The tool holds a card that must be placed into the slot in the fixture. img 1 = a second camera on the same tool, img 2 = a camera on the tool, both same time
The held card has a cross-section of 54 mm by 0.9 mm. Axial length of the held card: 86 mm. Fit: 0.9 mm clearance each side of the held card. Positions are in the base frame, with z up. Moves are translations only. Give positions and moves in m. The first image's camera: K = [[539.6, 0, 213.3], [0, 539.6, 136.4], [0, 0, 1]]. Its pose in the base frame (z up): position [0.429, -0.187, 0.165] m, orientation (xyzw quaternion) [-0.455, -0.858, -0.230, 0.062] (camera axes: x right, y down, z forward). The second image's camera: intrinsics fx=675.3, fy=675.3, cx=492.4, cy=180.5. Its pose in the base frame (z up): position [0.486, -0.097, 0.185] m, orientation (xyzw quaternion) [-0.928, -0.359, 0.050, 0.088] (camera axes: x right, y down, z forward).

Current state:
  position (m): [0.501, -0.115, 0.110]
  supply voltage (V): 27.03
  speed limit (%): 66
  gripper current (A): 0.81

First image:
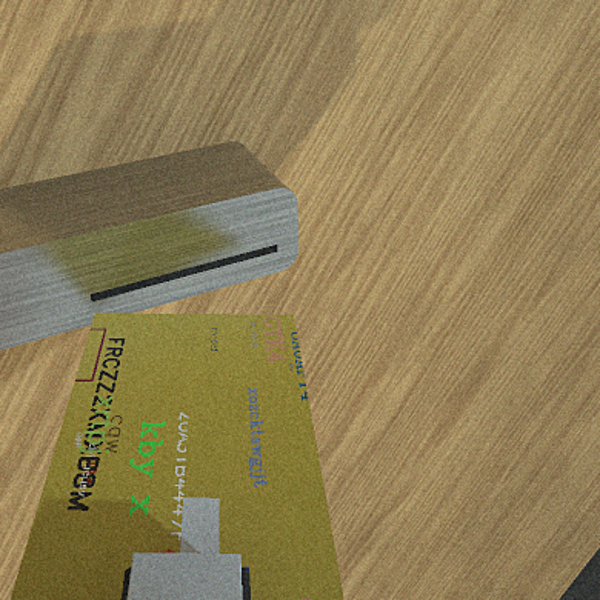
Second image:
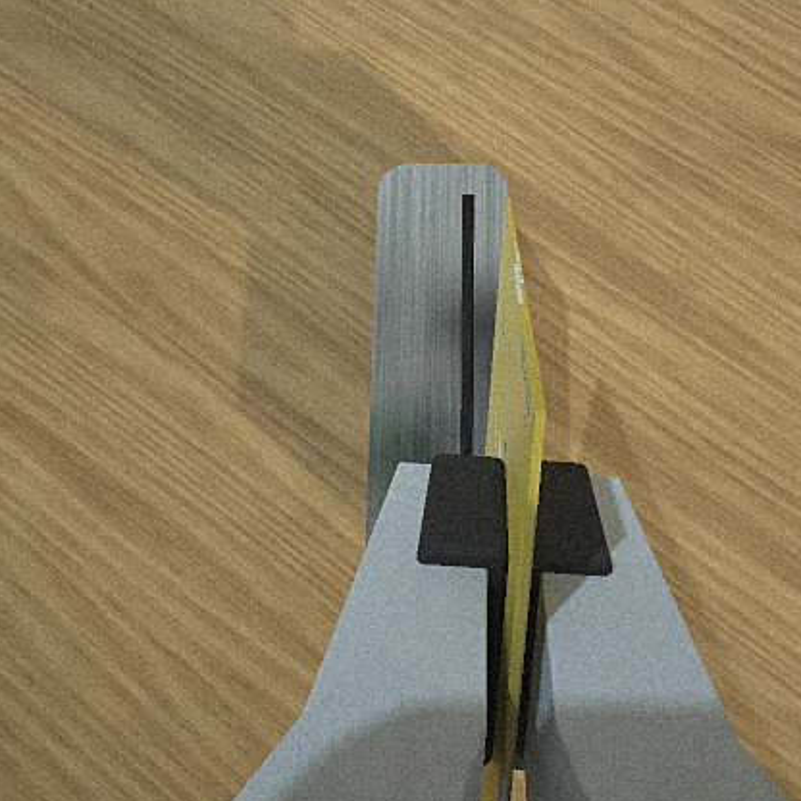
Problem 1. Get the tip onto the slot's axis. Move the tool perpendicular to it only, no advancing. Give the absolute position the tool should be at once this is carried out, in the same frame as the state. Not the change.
[0.495, -0.118, 0.110]

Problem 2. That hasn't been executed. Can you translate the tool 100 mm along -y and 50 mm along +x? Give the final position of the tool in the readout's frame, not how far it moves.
[0.551, -0.215, 0.110]
